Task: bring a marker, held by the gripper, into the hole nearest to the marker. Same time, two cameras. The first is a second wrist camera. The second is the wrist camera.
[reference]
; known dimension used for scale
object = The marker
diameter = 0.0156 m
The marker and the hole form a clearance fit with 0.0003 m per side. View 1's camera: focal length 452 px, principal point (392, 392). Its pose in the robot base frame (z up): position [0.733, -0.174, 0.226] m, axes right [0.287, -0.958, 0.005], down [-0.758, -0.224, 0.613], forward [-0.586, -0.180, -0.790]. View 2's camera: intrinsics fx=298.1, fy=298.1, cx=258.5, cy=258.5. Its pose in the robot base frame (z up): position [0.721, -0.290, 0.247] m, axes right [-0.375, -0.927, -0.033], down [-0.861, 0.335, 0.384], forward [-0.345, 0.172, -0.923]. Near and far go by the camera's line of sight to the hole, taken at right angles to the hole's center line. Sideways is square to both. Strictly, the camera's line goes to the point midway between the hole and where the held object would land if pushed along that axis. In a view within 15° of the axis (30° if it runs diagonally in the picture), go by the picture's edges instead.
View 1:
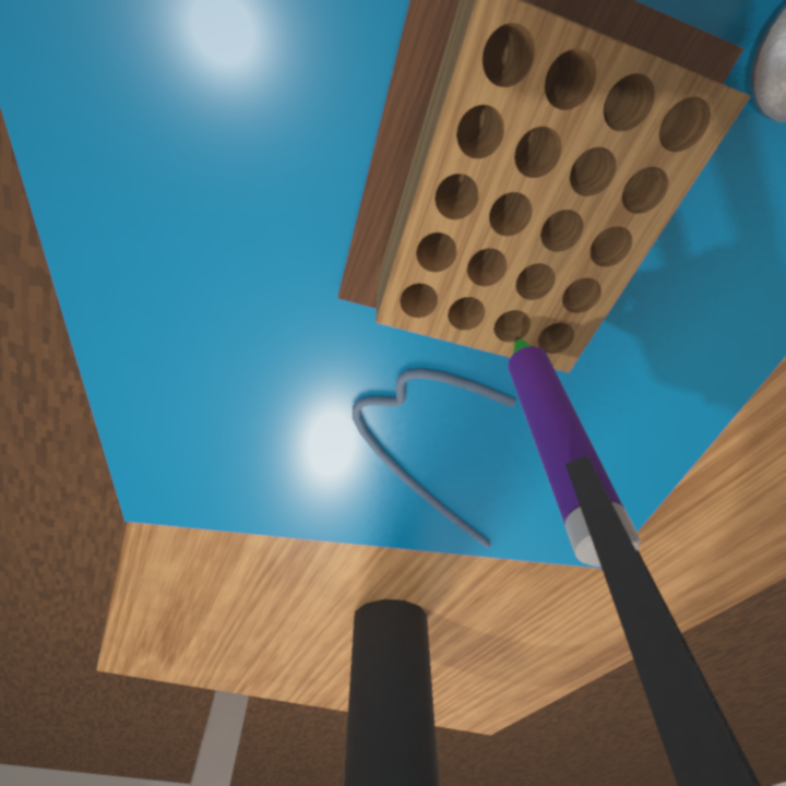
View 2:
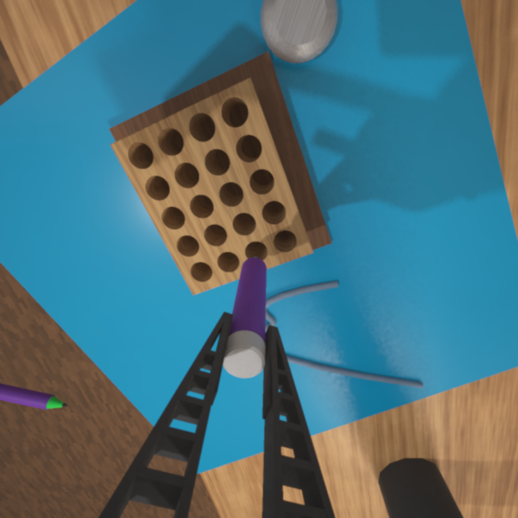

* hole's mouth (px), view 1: (512, 326)
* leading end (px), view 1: (517, 338)
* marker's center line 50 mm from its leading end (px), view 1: (550, 414)
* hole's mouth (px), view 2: (256, 252)
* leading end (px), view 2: (255, 257)
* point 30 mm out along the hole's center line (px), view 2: (254, 269)
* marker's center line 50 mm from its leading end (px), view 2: (251, 293)
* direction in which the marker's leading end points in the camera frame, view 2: [0.03, -0.38, 0.92]
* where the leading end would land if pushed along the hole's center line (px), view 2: (256, 251)
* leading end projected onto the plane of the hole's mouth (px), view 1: (512, 326)
